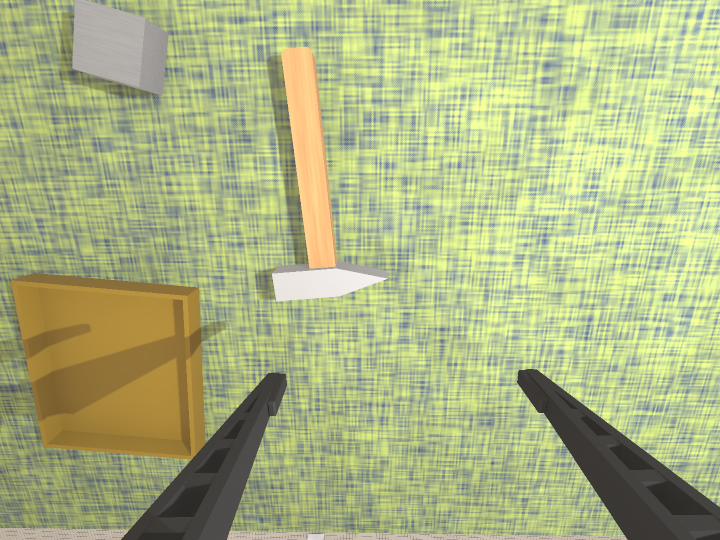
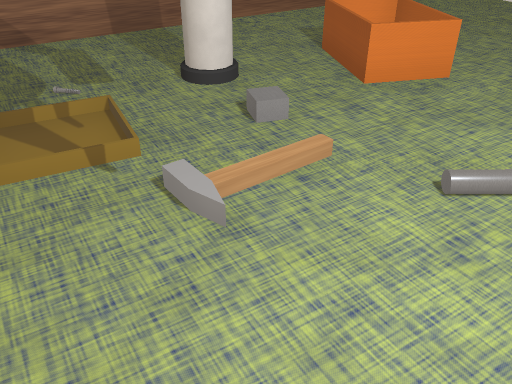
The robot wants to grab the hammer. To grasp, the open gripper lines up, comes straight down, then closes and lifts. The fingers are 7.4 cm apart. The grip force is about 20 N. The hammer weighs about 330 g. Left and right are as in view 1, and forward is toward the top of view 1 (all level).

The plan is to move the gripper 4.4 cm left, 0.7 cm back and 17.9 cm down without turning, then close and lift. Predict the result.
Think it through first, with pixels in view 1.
Open fingertips: (280, 261) and (370, 259)
Their height above the table: 0.9 cm
Way in: clear.
The fingers overlap it by 0.9 cm from their tips.
Width at the pads: 2.0 cm
Once gripped, the pads press on it head-on.
Weight: about 330 g
Center of mass: (320, 268), 0.7 cm horizontally from the middle of where it's gripped
The pads can hold that.
Answer: It's held firmly, and lifts cleanly.

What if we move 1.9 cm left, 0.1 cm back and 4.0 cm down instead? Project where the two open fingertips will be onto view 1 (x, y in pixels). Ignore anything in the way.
(264, 327) and (435, 324)

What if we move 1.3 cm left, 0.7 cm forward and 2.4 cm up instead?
(215, 407) and (508, 404)
